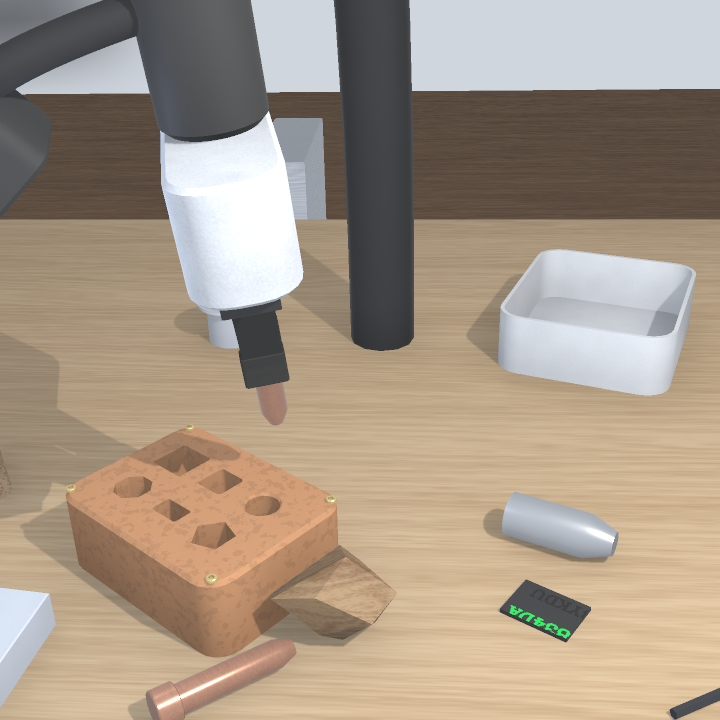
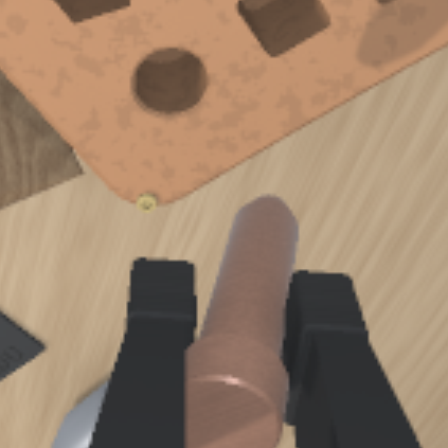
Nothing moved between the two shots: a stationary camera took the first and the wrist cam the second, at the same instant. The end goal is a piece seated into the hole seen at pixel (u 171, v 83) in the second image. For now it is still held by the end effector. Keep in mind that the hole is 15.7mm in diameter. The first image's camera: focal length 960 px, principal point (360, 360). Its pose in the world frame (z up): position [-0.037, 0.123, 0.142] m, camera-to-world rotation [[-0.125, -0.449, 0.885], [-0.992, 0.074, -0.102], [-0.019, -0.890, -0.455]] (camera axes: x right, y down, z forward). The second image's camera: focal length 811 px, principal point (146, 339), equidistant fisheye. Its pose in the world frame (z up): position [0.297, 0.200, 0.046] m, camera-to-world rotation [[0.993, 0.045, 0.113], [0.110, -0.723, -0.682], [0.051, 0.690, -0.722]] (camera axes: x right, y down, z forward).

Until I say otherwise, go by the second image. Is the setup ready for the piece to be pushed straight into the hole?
No. Swing the piece's back end 13.5° right and 11.3° to the far side, pivoting on its tip. Move the piece 12.7 mm left and 14.6 mm to the near side. Then guide it straight in.
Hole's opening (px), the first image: (262, 504)
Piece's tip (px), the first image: (276, 419)
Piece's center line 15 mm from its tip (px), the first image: (271, 396)
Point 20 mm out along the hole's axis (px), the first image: (259, 466)
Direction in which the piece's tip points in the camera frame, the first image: [0.07, 0.71, 0.70]
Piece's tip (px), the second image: (269, 211)
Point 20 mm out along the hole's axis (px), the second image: (179, 128)
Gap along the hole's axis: 33.2 mm
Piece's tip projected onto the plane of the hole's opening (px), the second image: (243, 126)
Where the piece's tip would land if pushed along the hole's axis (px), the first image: (280, 481)
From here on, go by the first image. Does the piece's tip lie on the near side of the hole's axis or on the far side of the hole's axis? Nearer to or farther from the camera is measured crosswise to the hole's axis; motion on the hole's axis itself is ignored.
Far side
